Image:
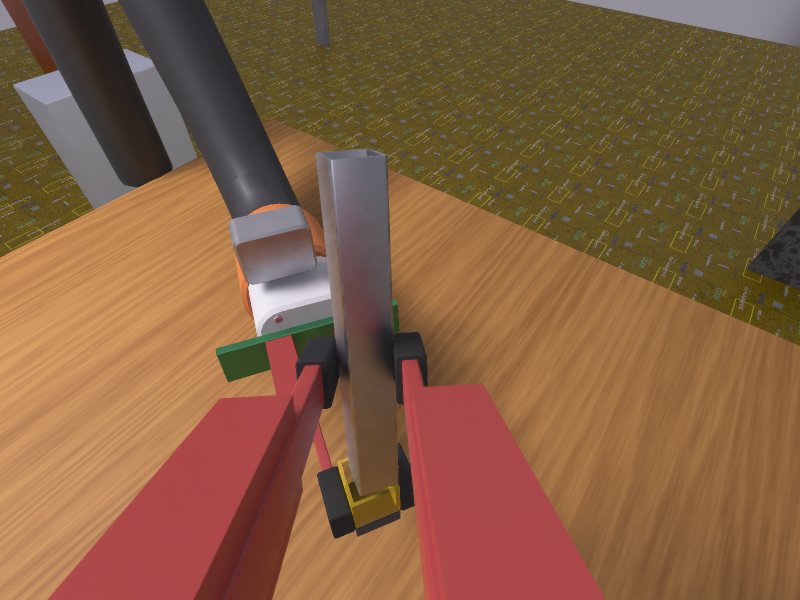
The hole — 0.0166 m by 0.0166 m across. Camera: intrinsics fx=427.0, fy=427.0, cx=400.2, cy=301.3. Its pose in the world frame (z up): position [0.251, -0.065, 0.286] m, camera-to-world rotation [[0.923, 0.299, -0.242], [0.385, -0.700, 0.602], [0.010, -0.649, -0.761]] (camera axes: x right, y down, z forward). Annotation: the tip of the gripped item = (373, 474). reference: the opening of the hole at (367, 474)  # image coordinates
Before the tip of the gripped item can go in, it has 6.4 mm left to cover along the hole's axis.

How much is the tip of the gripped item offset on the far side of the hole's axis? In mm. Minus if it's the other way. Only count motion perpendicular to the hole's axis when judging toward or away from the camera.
-3

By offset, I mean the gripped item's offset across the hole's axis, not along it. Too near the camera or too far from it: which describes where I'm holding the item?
Too near the camera.

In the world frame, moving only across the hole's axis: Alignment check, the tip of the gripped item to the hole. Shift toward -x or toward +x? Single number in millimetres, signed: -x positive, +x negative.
4
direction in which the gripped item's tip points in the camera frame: [0.02, 0.89, 0.45]

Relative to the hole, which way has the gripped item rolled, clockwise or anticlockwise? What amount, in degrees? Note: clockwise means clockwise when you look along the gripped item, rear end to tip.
0°

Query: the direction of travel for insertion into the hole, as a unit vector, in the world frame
[0.06, -0.10, -0.99]
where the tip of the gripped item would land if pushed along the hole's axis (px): (374, 482)
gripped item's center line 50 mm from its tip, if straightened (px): (365, 396)
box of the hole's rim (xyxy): [341, 448, 395, 502]
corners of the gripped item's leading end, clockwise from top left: (348, 465), (385, 453), (399, 483), (360, 497)

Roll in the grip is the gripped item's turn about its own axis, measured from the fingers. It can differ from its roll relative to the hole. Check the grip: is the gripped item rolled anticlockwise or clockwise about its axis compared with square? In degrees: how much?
anticlockwise, 19°

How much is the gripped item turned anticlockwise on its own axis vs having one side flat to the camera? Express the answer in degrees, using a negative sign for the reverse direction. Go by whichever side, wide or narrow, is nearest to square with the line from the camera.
15
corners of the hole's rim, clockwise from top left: (341, 463), (380, 448), (395, 486), (353, 502)

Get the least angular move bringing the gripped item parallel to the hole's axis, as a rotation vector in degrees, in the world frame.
[14, 7, 0]

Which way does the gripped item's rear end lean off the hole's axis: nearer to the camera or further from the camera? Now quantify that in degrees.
further, 16°

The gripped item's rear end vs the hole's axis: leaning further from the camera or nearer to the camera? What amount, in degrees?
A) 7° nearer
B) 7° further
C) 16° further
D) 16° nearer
C
